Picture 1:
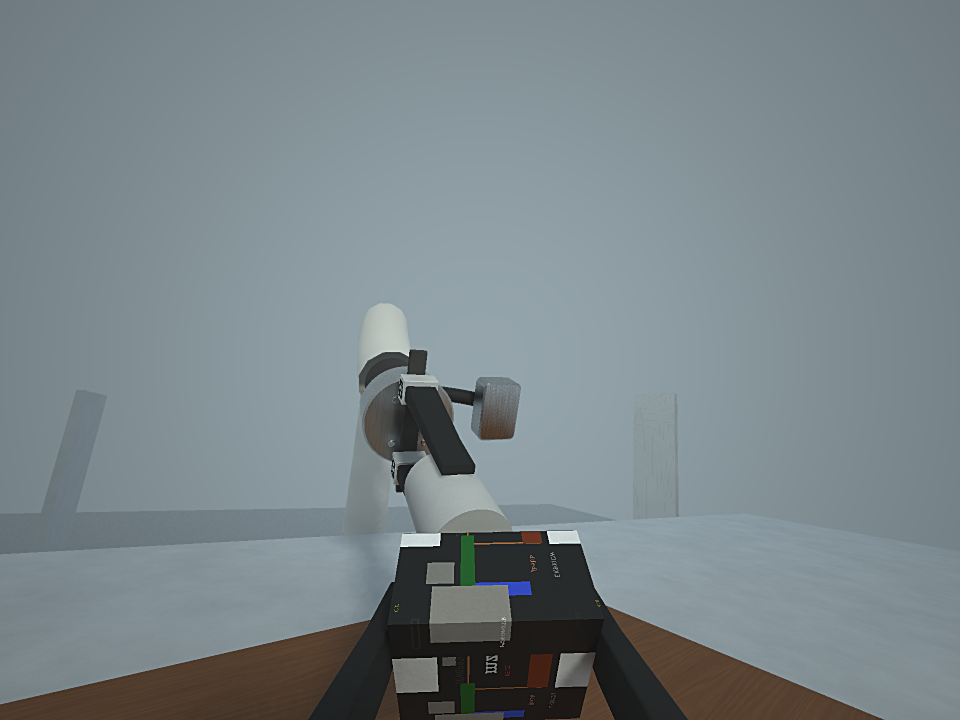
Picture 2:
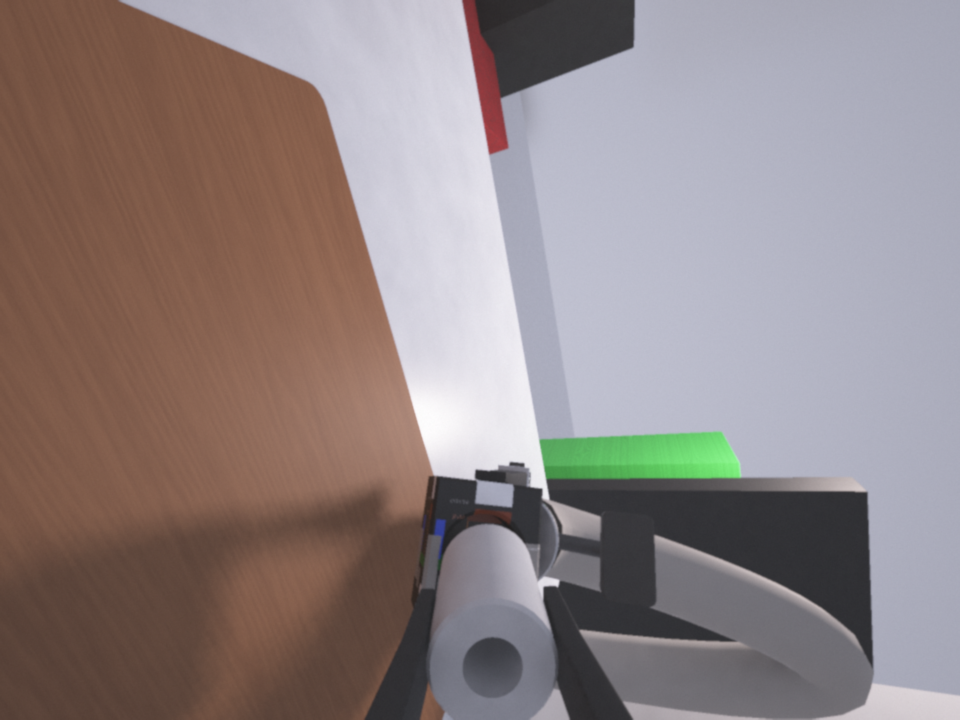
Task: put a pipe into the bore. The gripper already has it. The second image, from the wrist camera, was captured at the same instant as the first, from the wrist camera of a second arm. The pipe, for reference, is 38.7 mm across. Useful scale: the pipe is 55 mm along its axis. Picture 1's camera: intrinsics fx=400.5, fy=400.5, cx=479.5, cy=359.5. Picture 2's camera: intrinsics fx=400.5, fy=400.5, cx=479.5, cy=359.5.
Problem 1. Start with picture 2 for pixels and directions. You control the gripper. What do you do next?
Tilt the pipe's back end 13 degrees right and 16 degrees toward the top of the picture, pivoting on its leading end. Shift the pipe 2.8 mm right and 1.0 mm toward the top of the picture. Then push it straight in.
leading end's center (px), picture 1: [471, 550]
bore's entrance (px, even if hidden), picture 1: [476, 581]
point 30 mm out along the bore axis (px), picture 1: [474, 519]
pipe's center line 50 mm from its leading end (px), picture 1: [441, 487]
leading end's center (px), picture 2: [486, 569]
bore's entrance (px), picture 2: [483, 559]
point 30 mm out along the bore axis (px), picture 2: [502, 573]
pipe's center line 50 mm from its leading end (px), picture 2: [491, 654]
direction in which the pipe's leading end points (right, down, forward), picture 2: [-0.01, 0.01, 1.00]
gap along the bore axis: 15.9 mm
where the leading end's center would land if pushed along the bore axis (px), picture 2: [477, 562]
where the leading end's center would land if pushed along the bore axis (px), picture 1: [472, 586]
